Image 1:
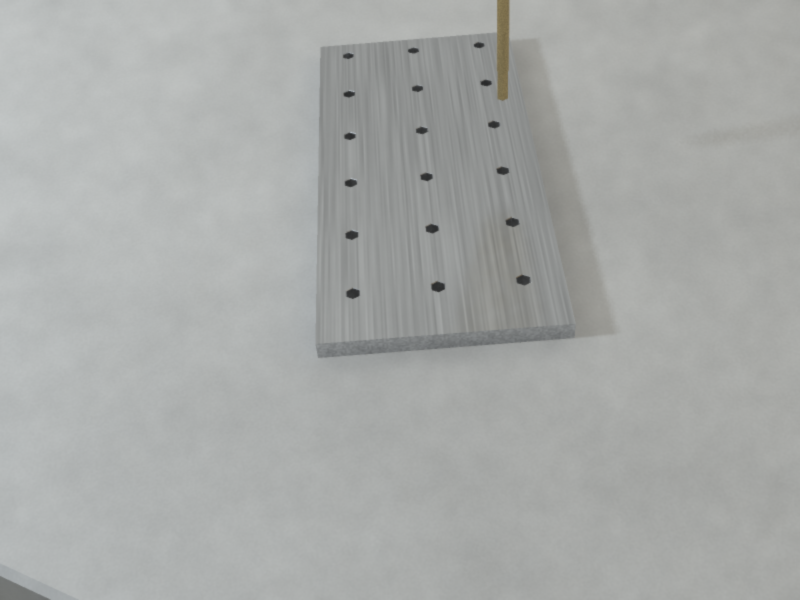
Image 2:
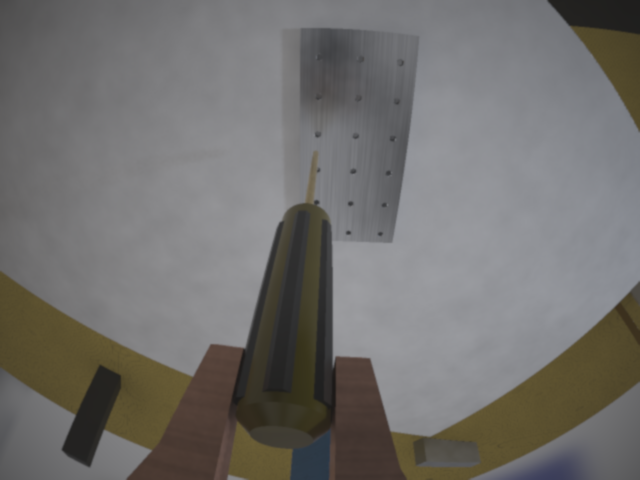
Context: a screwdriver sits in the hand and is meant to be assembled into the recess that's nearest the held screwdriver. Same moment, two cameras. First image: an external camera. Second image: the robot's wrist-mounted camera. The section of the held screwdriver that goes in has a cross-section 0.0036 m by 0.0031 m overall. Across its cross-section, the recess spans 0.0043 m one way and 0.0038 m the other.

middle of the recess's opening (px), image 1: [502, 170]
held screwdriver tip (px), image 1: [502, 97]
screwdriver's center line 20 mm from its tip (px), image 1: [502, 40]
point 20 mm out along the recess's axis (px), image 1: [503, 118]
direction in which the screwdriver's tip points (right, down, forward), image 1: [0.07, 0.67, 0.74]
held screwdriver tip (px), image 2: [315, 153]
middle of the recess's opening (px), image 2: [317, 134]
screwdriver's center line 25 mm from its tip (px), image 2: [313, 167]
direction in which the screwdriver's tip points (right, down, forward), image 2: [0.03, -0.54, 0.84]
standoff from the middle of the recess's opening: 24.4 mm
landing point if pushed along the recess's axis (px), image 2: [317, 140]
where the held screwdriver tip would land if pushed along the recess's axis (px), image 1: [501, 162]
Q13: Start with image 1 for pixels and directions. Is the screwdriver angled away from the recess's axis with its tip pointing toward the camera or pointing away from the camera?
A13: away
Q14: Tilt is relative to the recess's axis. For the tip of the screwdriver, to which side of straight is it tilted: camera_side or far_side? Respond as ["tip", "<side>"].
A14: ["tip", "far_side"]
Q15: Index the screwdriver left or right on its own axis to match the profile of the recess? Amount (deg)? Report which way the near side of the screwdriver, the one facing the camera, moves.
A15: Hard to tell from this view: probably between 17° left and 17° right. I'd look again from closer, or from another side.
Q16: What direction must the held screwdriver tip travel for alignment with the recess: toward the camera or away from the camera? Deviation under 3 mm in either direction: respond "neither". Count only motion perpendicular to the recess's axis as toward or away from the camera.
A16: toward
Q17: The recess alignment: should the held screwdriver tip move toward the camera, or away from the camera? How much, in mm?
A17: 4.2 mm toward
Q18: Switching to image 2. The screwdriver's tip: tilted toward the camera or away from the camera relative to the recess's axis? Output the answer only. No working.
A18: away
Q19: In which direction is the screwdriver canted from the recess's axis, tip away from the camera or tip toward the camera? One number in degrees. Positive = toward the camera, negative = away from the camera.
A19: -2
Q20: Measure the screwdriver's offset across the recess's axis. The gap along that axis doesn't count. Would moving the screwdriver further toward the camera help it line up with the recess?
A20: Yes
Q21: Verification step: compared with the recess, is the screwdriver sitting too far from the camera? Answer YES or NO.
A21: YES
